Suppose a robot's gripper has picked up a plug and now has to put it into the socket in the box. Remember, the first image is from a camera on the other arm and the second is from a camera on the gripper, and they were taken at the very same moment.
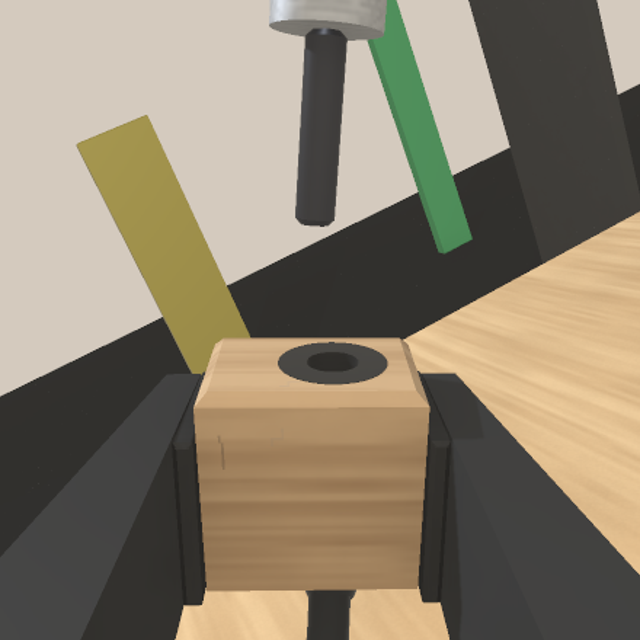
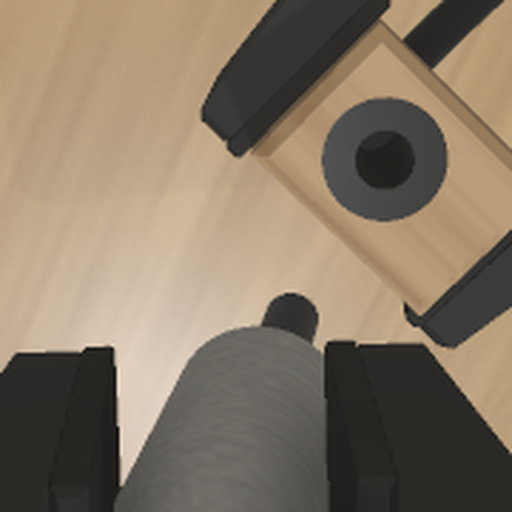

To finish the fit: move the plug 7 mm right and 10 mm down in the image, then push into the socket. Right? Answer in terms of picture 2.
Not yet. That move goes the wrong way. Tilt the plug's rear end 7° right, pivoting on its tip. Move the plug 7 mm right and 10 mm up in the image. Then guide it straight in.
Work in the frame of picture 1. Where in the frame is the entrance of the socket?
(332, 362)
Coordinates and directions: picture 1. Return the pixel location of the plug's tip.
(314, 224)
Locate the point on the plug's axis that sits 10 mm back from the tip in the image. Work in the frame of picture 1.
(321, 120)
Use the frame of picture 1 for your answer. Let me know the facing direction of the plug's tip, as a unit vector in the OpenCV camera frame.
[-0.07, 0.96, 0.28]
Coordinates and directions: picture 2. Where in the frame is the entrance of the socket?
(384, 160)
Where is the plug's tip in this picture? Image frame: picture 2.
(292, 315)
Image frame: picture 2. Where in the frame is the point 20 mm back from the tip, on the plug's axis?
(256, 420)
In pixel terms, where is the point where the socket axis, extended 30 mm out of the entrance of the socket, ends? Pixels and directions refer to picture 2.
(423, 254)
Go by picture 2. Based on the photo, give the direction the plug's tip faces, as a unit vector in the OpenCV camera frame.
[0.14, -0.30, 0.94]
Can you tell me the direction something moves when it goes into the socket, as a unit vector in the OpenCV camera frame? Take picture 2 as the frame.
[0.02, -0.27, 0.96]
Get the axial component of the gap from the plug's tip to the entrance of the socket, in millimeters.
10
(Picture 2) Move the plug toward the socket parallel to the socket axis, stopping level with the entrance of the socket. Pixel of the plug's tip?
(291, 280)
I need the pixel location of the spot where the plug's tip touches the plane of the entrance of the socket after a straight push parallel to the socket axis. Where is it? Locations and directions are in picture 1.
(314, 318)
